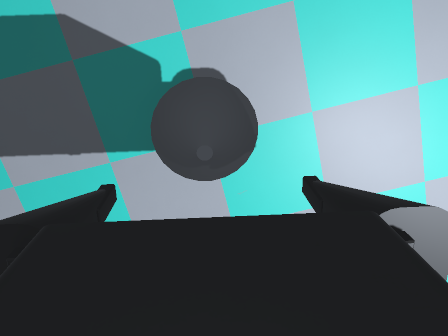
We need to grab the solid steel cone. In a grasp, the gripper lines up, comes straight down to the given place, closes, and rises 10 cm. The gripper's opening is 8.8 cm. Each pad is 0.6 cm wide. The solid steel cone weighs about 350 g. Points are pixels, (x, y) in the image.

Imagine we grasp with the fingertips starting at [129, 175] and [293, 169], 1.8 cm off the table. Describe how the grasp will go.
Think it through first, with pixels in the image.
Way in: clear.
The fingers overlap it by 0.4 cm from their tips.
They only catch its edge, so the first finger pushes it aside.
Answer: A finger catches its edge, and pushes it aside.
